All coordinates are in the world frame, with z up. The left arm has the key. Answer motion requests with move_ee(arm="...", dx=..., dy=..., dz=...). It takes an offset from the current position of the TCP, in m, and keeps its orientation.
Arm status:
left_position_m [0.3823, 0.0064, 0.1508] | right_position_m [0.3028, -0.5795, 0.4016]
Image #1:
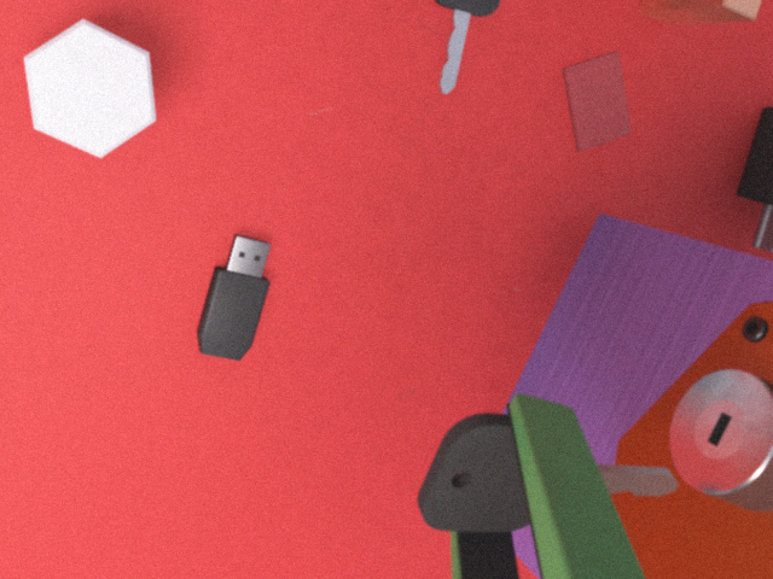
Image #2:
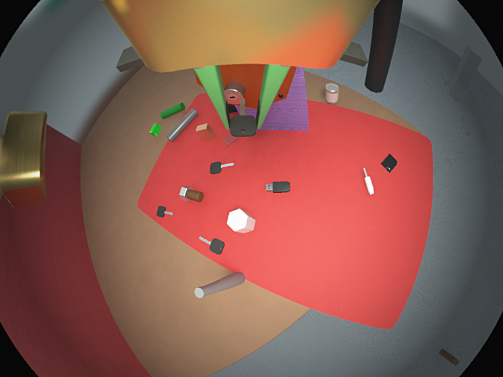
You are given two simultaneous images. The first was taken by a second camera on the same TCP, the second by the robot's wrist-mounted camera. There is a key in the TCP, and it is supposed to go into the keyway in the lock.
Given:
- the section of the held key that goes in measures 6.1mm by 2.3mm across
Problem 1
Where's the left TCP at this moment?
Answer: [0.3823, 0.0064, 0.1508]
